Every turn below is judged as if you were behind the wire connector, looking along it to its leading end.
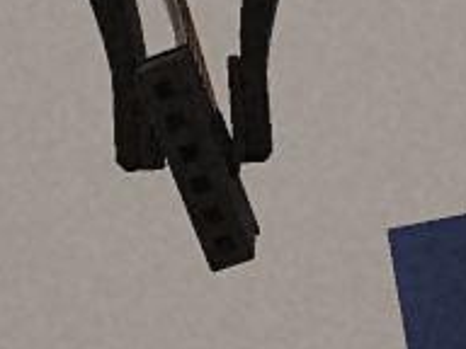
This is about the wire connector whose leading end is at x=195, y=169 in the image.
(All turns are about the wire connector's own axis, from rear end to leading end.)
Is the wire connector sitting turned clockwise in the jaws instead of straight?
Yes
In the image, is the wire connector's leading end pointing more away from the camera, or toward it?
Toward
